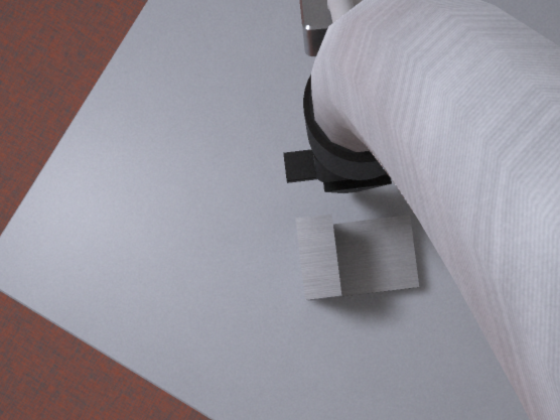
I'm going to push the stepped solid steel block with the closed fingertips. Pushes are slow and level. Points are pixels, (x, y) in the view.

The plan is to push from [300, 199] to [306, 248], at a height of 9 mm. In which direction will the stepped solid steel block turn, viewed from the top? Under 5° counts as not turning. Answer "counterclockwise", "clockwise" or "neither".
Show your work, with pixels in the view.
In the view, it goes mostly down.
The center of mass is at [340, 258].
The push's line passes left of the center of mass.
Pushing down, left of the center of mass, turns it counterclockwise.
Answer: counterclockwise
